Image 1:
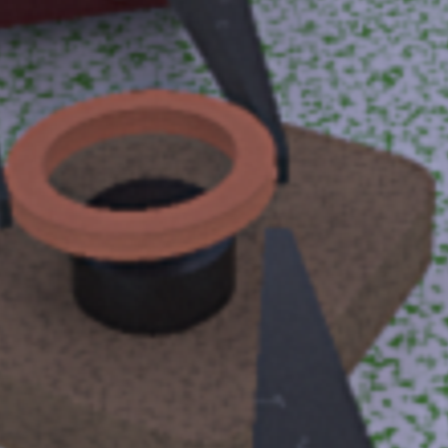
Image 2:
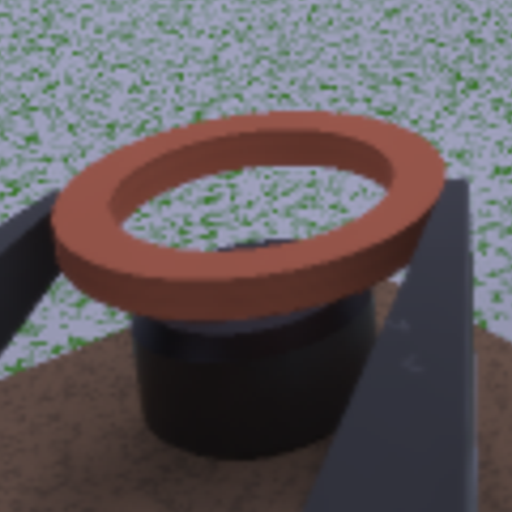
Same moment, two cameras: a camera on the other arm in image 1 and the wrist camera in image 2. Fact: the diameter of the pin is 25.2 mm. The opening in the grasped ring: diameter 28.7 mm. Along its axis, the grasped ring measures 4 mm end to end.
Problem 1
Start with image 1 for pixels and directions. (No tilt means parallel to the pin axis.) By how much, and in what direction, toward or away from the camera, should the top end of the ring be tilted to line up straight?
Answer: 2° toward the camera
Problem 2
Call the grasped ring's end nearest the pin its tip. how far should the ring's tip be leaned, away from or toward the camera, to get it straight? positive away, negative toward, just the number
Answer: +2°
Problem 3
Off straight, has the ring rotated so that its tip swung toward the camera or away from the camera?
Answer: Toward the camera
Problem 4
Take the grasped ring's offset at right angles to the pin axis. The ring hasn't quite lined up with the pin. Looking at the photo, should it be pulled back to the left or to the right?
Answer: It should be pulled back to the right.
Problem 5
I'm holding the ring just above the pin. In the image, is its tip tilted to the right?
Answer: Yes
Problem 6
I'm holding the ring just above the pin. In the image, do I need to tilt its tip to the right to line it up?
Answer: No
